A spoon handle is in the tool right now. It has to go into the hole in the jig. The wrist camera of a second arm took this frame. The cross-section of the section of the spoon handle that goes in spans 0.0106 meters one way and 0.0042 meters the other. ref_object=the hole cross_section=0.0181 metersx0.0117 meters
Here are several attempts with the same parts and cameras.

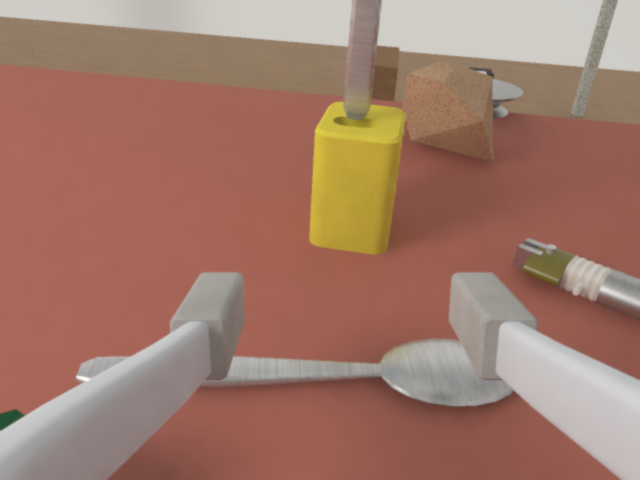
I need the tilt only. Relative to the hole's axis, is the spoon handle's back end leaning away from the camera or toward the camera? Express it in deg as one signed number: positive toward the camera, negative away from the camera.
0
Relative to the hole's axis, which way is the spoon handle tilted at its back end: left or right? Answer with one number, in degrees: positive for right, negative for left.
0
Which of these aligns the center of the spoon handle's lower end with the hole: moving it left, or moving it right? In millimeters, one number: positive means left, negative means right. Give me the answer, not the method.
-0.4
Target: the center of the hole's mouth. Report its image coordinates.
[356, 122]
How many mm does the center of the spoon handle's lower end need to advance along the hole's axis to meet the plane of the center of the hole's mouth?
0.2 mm

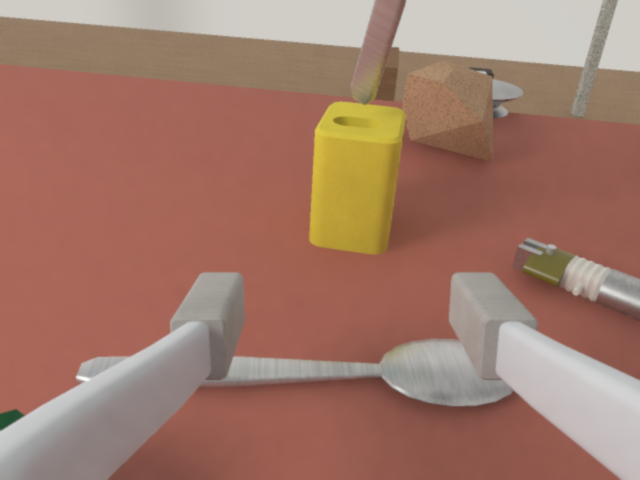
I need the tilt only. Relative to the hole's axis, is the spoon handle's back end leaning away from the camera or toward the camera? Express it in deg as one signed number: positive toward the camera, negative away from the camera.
22
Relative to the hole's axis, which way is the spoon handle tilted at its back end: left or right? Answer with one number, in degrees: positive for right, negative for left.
9
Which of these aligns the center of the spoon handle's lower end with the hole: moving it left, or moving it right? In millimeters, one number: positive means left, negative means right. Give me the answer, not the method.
0.8
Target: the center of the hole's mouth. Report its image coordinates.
[356, 122]
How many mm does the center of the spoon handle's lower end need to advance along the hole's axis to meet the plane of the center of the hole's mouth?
6.9 mm

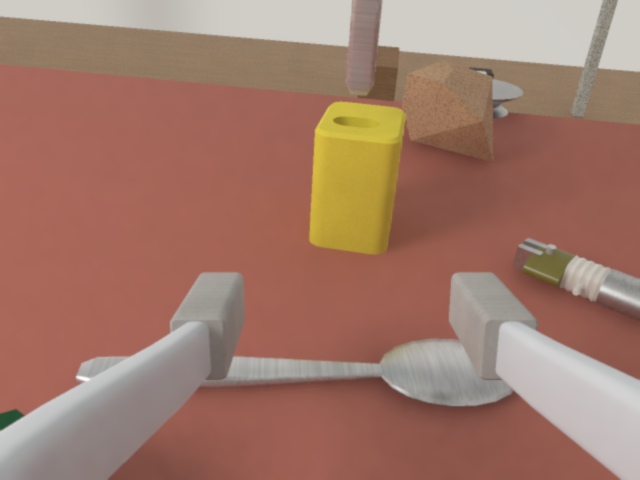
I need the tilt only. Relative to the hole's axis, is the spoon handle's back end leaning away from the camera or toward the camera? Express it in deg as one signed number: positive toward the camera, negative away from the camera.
0
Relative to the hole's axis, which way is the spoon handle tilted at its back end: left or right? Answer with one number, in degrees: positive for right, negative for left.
0
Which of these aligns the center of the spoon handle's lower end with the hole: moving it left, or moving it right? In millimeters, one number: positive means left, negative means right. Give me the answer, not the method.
0.0
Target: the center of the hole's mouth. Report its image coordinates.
[356, 122]
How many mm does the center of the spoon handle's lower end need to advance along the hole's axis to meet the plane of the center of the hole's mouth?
10.8 mm

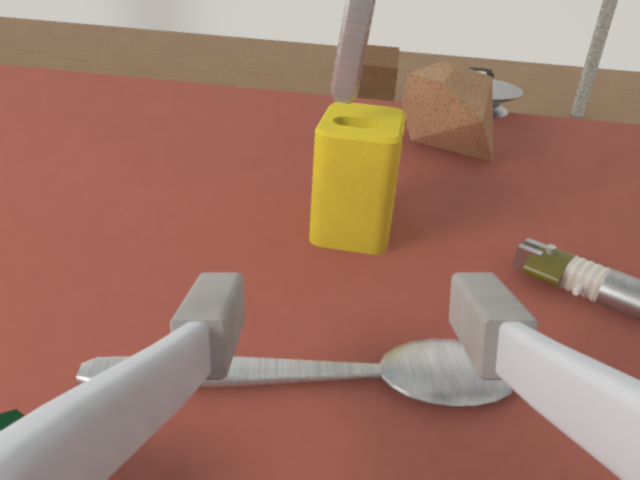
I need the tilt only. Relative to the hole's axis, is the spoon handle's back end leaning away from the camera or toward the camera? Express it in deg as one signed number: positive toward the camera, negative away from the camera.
-5
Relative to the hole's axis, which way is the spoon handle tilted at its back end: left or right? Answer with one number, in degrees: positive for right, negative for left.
6
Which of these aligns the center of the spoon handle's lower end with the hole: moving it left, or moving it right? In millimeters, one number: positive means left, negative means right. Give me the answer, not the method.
-6.0
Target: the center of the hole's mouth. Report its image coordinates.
[356, 122]
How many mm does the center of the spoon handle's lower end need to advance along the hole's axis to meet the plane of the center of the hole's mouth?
7.1 mm

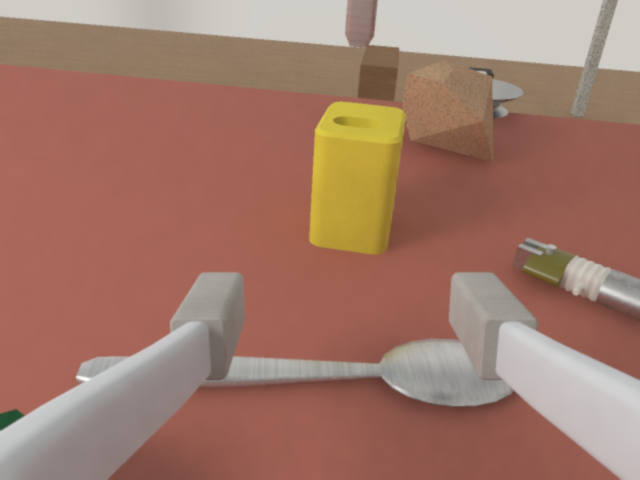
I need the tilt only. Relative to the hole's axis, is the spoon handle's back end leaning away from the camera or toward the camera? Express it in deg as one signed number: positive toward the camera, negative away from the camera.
0
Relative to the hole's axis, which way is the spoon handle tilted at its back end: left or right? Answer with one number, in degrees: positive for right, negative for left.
0
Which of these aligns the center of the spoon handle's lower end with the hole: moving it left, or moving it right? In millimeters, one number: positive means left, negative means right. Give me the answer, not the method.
-1.7
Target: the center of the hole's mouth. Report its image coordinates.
[356, 122]
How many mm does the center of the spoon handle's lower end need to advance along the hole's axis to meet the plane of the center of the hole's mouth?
28.0 mm

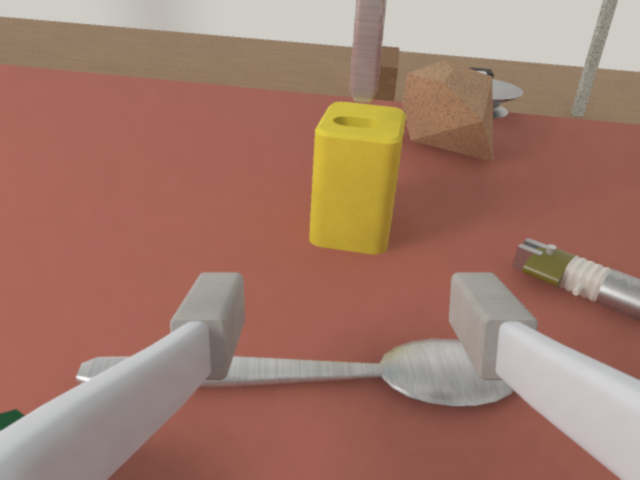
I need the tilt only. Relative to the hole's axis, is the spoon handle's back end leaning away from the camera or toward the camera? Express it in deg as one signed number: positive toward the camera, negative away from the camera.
0
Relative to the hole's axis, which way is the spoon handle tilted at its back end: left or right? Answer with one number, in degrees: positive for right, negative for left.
0
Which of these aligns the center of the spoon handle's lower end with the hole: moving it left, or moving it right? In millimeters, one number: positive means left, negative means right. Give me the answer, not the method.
1.6
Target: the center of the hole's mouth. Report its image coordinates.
[356, 122]
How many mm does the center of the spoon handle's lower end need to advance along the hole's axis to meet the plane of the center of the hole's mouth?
8.6 mm

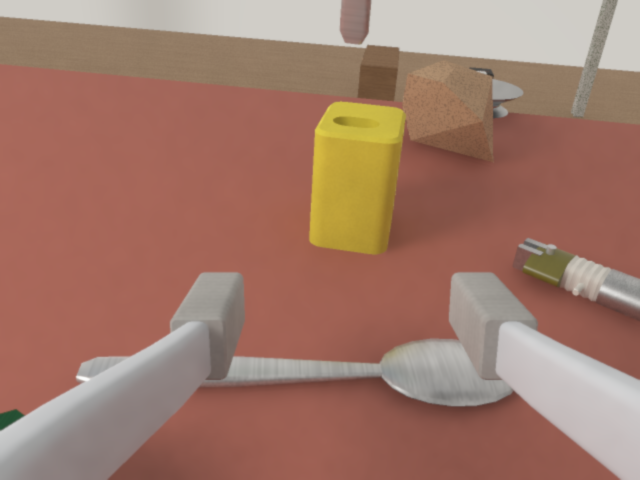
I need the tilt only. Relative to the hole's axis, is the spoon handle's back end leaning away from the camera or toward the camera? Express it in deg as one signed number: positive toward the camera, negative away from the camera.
6
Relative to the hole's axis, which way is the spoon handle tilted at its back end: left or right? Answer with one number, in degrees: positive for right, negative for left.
0
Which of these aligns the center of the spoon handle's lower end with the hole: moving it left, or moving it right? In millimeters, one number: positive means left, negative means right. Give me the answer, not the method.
-3.6
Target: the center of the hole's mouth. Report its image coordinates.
[356, 122]
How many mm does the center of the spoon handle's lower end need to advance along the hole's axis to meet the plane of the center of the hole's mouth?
28.9 mm

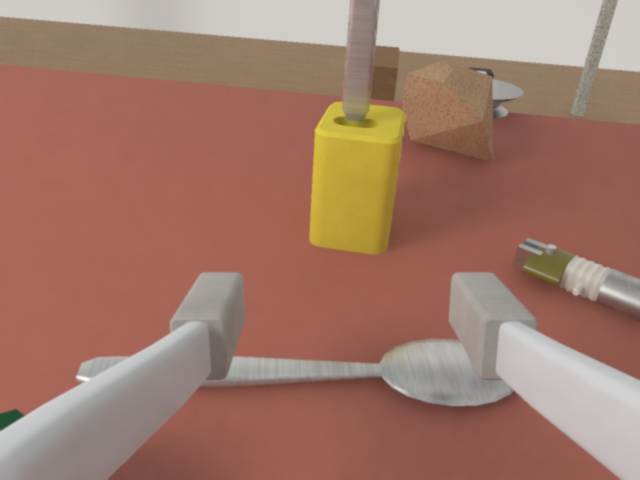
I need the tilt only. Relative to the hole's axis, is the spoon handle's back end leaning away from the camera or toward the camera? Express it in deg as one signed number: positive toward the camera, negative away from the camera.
0
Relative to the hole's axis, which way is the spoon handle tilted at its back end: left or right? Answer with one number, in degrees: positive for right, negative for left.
0
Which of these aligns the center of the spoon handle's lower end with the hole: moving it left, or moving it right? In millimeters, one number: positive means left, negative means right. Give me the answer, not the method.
-0.7
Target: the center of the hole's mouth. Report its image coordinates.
[356, 122]
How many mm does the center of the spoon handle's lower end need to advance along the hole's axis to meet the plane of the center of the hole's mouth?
0.2 mm
